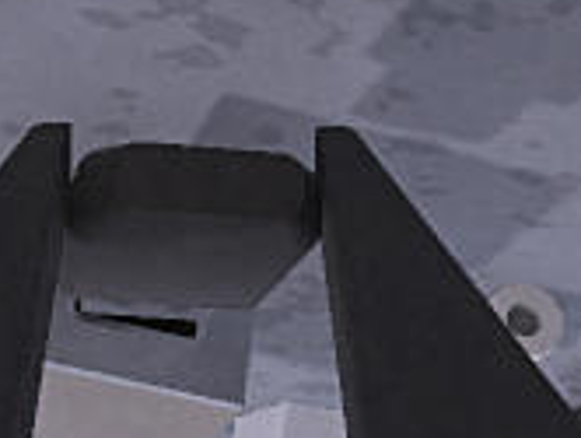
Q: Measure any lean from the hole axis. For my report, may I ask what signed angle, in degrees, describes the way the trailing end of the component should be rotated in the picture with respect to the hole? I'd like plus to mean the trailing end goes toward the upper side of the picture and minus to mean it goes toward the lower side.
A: +7°
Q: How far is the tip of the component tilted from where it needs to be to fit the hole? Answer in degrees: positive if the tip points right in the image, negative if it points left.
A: +7°
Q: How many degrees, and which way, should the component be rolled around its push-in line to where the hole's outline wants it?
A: 8° clockwise.
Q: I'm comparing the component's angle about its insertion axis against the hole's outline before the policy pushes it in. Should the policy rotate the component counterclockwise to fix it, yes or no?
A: No.
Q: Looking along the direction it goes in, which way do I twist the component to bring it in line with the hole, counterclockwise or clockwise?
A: Twist it 8° clockwise.
